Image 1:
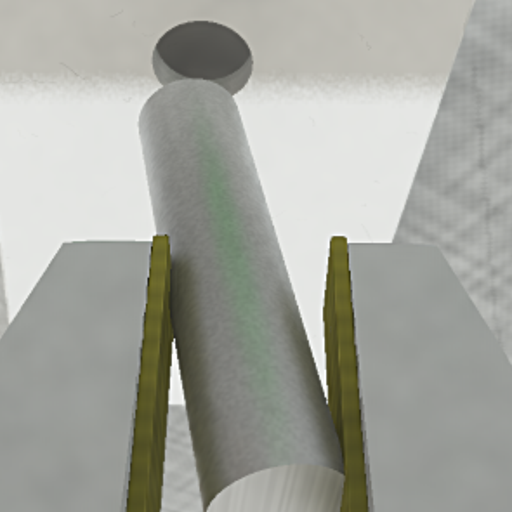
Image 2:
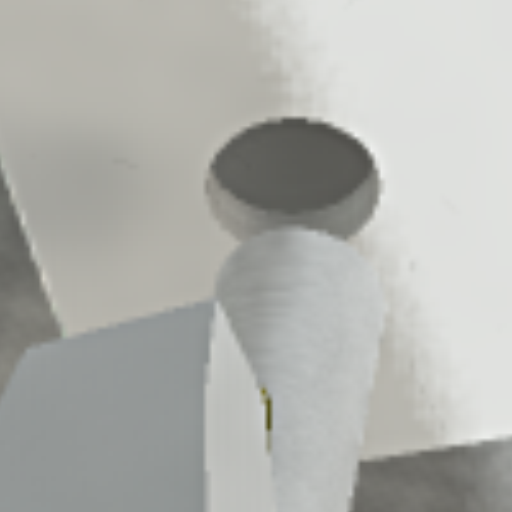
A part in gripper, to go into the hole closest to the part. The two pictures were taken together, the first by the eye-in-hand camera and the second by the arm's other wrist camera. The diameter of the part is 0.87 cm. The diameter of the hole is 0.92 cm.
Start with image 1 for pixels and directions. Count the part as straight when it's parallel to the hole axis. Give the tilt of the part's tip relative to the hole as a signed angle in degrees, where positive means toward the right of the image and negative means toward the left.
-10°
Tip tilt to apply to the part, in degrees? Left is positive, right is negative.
-10°
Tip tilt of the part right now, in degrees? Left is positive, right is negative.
+10°
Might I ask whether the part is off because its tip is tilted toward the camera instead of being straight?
No
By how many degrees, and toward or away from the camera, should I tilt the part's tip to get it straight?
6 degrees, toward the camera.
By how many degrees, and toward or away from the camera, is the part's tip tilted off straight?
6 degrees, away from the camera.
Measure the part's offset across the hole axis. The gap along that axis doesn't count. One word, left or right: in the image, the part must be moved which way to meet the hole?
right
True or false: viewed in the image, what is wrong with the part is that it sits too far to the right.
False
